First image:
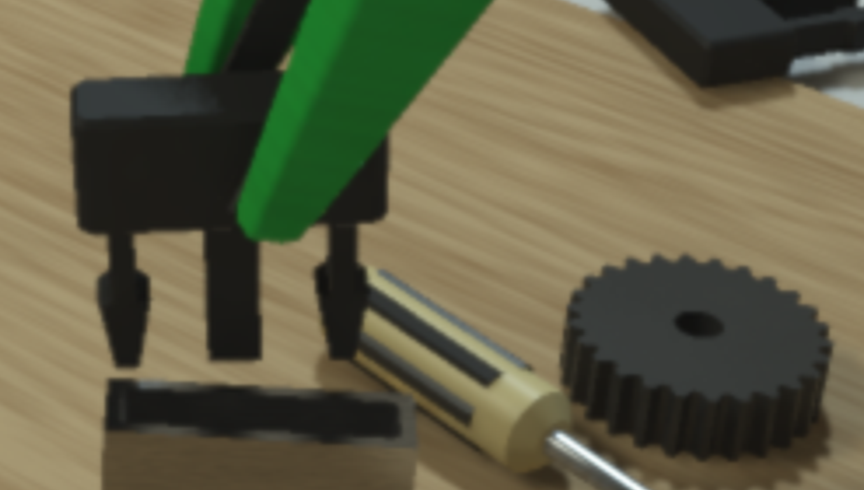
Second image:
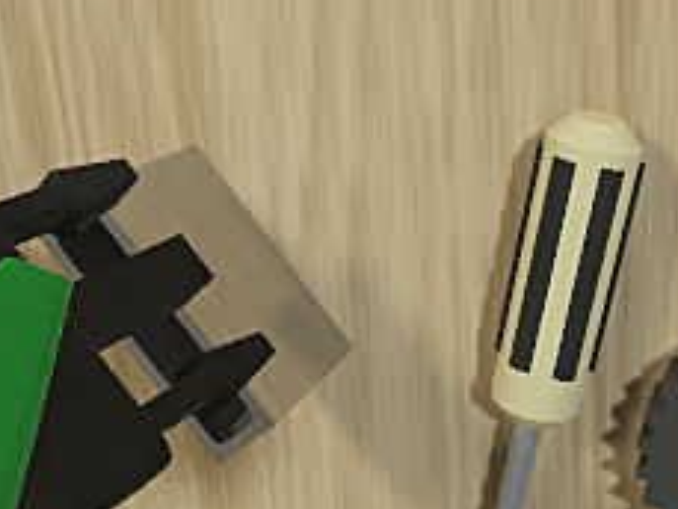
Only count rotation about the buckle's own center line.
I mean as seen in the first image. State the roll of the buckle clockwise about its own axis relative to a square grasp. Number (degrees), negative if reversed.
+18
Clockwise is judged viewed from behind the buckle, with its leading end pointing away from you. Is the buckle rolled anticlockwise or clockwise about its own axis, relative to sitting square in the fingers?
clockwise
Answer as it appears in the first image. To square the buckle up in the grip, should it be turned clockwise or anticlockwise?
anticlockwise
